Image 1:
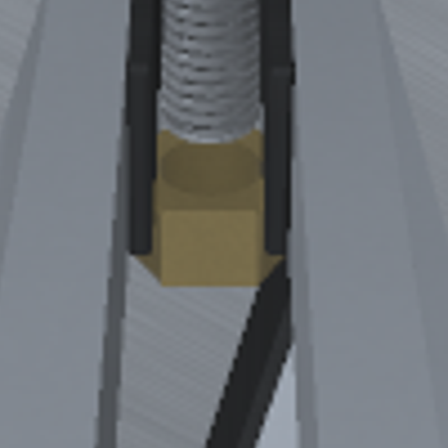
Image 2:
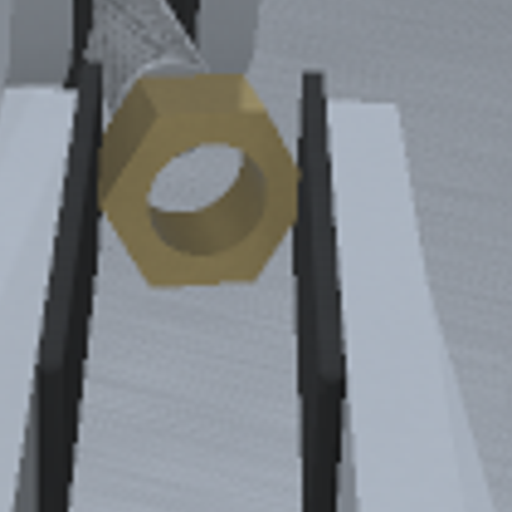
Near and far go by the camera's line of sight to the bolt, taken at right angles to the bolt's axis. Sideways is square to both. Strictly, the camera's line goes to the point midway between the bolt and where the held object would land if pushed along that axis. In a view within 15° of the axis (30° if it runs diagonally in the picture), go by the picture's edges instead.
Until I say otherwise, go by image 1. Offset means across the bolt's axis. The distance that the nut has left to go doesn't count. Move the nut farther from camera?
No

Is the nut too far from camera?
Yes
